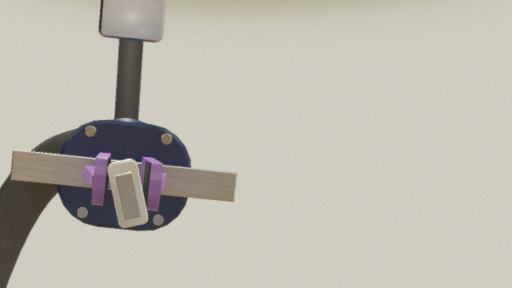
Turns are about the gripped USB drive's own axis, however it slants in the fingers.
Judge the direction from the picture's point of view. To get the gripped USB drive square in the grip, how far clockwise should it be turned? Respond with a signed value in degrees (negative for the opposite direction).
18
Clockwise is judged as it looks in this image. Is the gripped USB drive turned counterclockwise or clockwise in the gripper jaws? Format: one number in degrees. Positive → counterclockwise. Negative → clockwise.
18
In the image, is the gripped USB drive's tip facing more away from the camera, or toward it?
toward
